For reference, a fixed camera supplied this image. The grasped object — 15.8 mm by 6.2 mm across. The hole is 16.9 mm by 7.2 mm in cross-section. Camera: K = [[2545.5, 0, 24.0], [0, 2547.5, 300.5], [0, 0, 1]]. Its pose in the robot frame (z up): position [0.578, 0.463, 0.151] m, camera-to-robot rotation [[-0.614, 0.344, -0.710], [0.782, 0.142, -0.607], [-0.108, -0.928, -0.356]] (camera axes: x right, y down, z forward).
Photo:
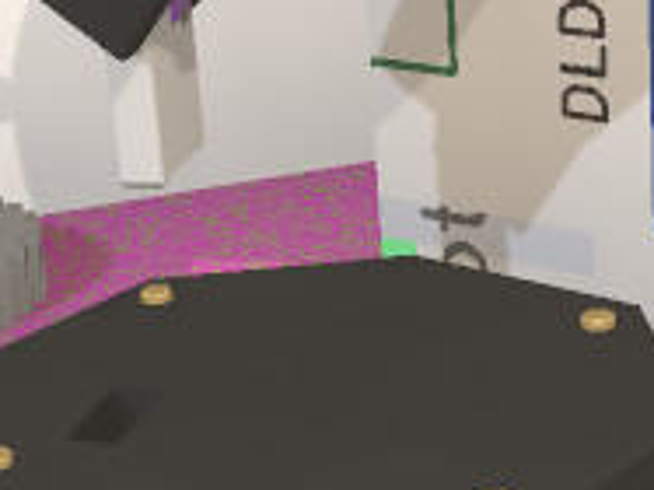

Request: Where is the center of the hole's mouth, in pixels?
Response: (115,414)
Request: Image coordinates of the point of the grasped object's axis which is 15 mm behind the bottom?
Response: (151,56)
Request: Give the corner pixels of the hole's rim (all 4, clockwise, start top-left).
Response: (114,386), (166,389), (117,444), (63,439)
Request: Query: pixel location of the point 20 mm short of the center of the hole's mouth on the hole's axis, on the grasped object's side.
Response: (100,266)
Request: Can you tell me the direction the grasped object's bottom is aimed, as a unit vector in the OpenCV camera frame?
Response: [0.12, 0.91, 0.39]
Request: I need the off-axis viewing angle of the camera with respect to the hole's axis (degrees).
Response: 66 degrees
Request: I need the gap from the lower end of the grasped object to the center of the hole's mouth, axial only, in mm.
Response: 27 mm
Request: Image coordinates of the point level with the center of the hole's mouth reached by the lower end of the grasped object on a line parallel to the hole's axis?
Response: (181,357)
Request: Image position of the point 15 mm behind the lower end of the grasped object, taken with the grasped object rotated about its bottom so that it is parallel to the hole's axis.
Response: (153,55)
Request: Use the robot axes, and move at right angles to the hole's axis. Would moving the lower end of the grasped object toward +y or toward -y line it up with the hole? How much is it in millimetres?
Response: +y, 3 mm
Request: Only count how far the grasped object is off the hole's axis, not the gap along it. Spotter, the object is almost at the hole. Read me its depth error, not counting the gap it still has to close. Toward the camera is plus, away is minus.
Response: -17 mm
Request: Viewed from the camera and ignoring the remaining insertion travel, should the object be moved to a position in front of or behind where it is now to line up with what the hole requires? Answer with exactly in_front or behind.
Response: in_front
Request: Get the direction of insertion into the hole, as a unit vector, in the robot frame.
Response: [0.00, 0.00, -1.00]
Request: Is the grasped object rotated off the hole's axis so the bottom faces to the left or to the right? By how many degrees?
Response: Right, 1 degree
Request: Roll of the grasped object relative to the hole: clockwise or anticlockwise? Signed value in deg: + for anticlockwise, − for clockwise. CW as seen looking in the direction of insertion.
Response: 1
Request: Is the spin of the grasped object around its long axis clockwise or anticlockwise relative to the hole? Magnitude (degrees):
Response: Anticlockwise, 1 degree
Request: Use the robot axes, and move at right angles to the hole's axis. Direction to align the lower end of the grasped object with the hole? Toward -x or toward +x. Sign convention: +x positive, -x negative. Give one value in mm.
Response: 19
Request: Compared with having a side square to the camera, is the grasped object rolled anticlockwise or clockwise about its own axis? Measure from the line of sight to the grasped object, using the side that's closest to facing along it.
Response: Clockwise
